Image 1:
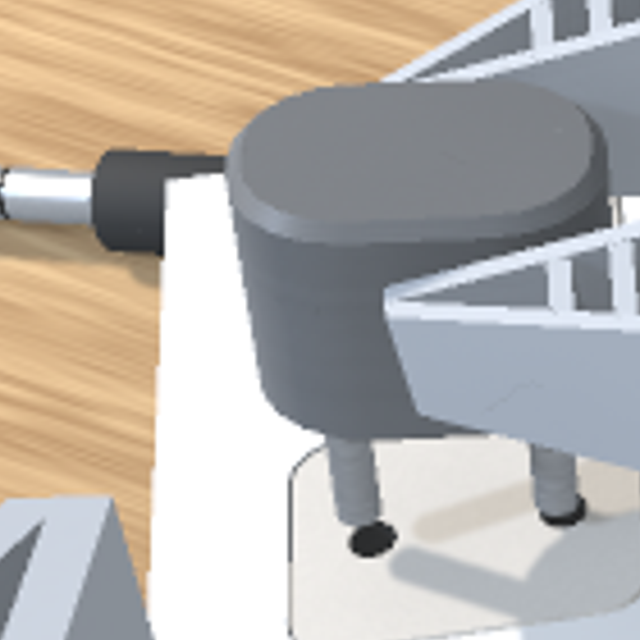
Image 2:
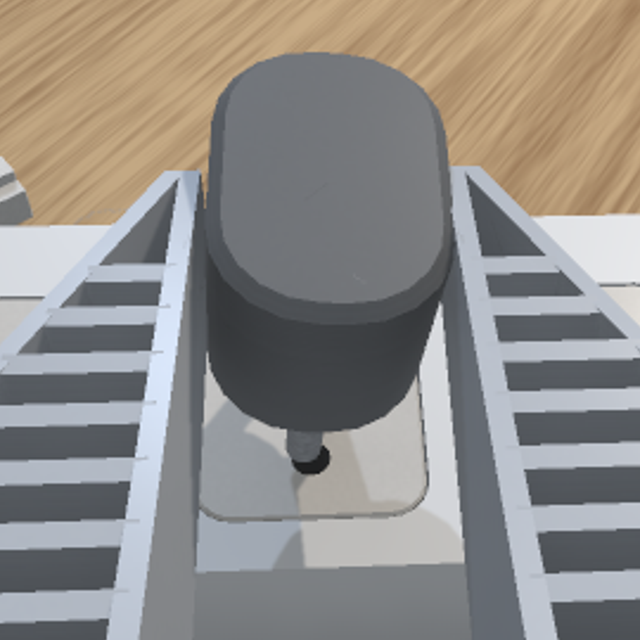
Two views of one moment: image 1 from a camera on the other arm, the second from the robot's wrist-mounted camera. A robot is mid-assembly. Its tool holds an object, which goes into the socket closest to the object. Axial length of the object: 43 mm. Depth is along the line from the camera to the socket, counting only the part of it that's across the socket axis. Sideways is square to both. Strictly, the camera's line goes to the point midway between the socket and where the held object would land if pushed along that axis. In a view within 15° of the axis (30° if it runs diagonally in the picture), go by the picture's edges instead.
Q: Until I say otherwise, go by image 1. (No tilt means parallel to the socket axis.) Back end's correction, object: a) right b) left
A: b
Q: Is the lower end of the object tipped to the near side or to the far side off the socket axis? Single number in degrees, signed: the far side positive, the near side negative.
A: -4
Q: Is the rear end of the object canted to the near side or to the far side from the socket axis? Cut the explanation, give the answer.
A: far side
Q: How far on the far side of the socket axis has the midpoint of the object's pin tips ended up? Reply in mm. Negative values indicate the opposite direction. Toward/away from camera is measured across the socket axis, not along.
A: -1
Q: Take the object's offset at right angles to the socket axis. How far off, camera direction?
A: 1 mm too close to the camera.
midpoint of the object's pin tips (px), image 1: (458, 510)
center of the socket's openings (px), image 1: (468, 525)
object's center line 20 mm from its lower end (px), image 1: (440, 349)
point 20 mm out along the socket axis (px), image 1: (421, 383)
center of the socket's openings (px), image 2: (310, 395)
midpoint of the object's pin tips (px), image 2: (303, 379)
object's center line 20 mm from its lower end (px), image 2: (314, 294)
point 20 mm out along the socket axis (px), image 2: (306, 295)
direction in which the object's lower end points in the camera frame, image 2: [-0.12, 0.56, 0.82]
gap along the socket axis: 3 mm
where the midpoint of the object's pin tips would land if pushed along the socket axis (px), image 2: (303, 393)
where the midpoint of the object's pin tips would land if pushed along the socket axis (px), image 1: (465, 531)
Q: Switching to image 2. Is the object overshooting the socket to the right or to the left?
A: left
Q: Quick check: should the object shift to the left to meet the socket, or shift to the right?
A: It should shift to the right.
